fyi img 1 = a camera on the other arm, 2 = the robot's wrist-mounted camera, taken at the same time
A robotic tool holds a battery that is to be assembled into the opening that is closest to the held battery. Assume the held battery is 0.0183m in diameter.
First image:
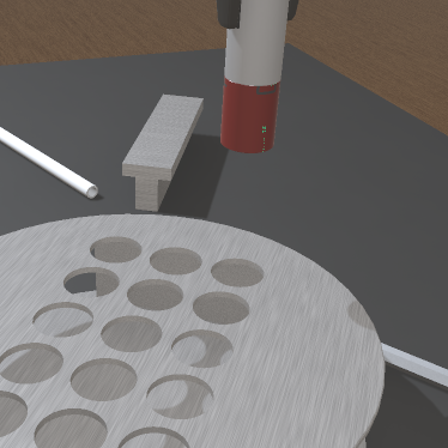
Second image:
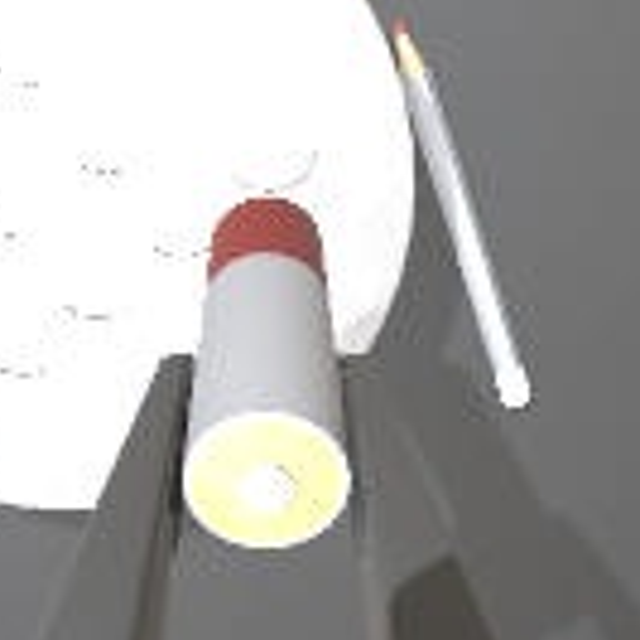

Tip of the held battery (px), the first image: [247, 143]
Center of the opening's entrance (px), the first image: [237, 272]
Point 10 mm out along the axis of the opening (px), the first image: [239, 249]
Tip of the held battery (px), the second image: [266, 247]
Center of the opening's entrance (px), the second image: [269, 147]
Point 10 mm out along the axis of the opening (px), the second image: [269, 162]
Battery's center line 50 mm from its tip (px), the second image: [266, 412]
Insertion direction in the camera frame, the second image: [0.00, -0.25, 0.97]
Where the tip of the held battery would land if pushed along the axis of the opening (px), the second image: [266, 147]
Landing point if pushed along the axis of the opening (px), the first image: [236, 273]

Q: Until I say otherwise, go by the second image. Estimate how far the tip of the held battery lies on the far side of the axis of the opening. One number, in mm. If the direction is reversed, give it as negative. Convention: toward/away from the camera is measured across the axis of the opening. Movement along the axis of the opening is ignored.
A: 0.1

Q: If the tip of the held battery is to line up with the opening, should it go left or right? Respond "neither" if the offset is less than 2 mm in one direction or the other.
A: neither

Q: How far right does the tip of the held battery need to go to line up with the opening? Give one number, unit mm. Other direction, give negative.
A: 0.7

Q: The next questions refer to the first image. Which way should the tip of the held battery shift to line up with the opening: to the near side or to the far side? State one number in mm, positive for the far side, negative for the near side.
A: 0.5
